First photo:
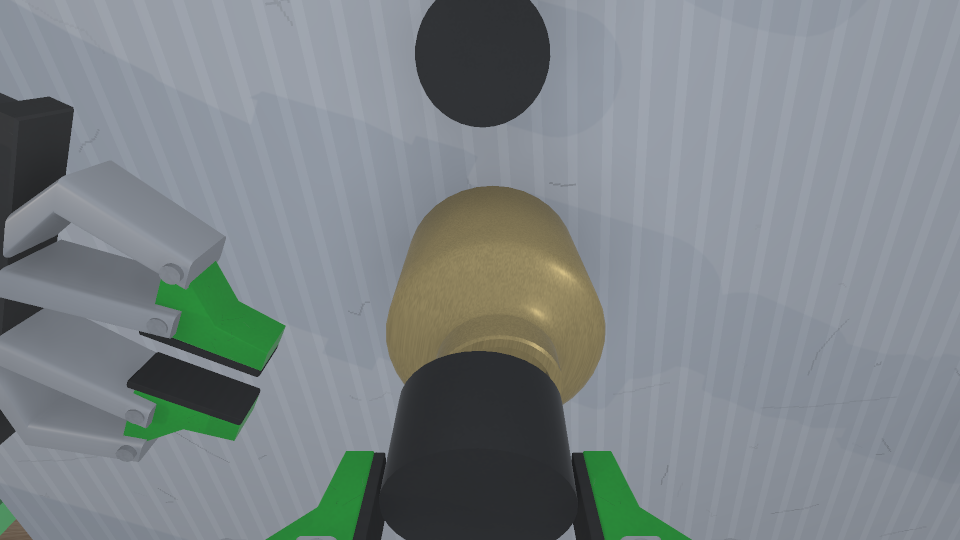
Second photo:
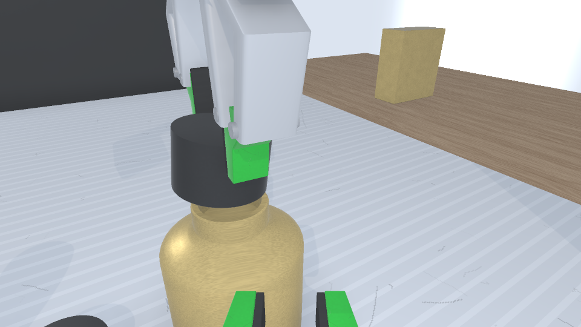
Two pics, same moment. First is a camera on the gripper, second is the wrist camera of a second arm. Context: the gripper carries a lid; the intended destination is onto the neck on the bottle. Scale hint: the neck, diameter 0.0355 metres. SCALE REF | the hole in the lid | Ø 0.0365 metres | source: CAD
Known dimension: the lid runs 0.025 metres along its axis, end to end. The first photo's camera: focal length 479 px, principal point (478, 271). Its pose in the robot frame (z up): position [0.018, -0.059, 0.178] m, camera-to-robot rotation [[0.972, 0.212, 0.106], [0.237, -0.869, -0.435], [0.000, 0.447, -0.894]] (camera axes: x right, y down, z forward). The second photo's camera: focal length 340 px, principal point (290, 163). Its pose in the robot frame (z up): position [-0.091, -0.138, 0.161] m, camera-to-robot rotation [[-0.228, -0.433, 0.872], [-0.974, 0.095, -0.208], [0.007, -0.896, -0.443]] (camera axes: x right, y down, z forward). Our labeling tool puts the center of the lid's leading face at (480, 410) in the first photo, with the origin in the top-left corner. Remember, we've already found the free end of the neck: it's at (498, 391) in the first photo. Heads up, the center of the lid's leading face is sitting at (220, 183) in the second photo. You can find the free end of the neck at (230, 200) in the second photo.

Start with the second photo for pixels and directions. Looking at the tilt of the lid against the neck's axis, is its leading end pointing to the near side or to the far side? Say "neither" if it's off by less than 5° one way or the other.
neither

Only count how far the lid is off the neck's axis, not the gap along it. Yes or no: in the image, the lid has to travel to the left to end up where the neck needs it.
No

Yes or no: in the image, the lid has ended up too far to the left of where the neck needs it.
Yes

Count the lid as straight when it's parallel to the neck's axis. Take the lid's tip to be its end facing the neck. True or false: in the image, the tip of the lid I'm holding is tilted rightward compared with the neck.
False

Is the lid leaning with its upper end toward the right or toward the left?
Its upper end is leaning toward the right.

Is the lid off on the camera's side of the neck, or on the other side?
the camera's side
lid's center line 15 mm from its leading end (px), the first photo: (479, 465)
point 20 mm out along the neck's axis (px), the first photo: (501, 448)
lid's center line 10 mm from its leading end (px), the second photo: (221, 162)
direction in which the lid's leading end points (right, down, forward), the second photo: [-0.13, 0.91, 0.40]
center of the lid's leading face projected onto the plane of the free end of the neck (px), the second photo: (222, 208)
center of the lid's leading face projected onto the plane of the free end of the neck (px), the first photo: (480, 376)
